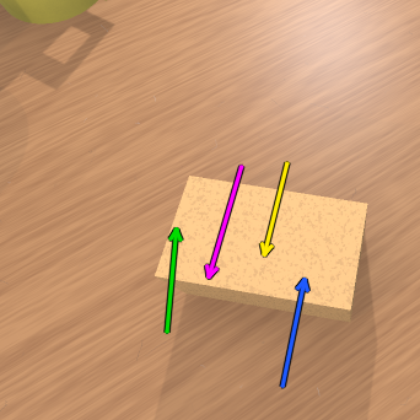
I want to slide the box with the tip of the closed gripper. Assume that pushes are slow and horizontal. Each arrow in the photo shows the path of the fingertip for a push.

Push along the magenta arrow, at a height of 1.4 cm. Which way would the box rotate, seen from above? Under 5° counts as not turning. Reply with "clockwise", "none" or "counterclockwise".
counterclockwise
